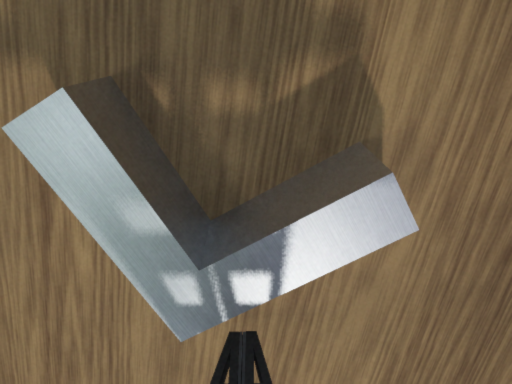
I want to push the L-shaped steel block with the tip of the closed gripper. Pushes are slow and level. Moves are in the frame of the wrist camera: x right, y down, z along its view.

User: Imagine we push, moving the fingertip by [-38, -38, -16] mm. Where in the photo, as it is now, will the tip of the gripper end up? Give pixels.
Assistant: [135, 246]

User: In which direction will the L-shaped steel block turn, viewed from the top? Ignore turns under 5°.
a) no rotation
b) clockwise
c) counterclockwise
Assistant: b
